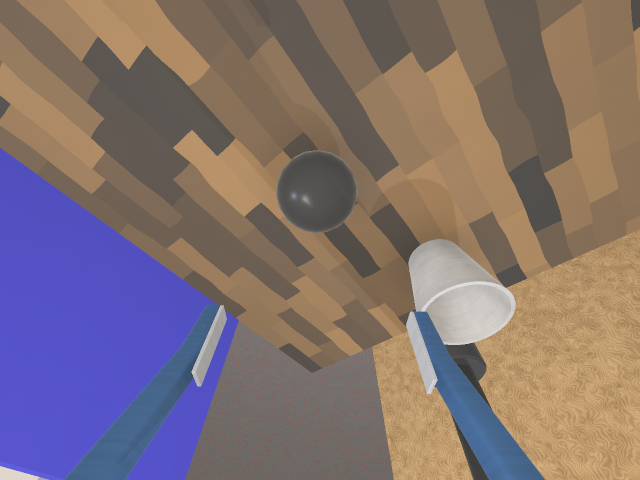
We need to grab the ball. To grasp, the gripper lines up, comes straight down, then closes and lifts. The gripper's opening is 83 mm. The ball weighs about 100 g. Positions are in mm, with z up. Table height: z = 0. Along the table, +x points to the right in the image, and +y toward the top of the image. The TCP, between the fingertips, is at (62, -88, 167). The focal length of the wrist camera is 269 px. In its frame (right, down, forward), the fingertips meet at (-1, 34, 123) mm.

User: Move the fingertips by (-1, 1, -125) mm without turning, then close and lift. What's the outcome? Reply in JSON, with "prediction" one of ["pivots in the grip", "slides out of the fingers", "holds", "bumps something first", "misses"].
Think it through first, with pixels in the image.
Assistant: Open fingertips: (269, 197) and (368, 200)
Their height above the table: 43 mm
Way in: clear.
The fingers overlap it by 27 mm from their tips.
Width at the pads: 66 mm
Once gripped, the pads press on it about 10° from head-on.
Weight: about 100 g
Center of mass: (316, 192), 2 mm horizontally from the middle of where it's gripped
The pads can hold that.
Answer: {"prediction": "holds"}

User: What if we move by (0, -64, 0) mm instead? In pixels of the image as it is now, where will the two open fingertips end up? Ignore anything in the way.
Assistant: (246, 388) and (388, 392)

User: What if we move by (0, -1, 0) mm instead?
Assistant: (226, 313) and (407, 319)

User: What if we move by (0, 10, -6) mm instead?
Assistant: (226, 286) and (407, 292)

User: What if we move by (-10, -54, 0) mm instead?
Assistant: (226, 377) and (373, 382)

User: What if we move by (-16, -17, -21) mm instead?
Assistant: (213, 303) and (363, 308)

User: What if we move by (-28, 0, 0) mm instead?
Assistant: (164, 311) and (346, 317)

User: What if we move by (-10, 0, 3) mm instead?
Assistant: (202, 317) and (388, 323)
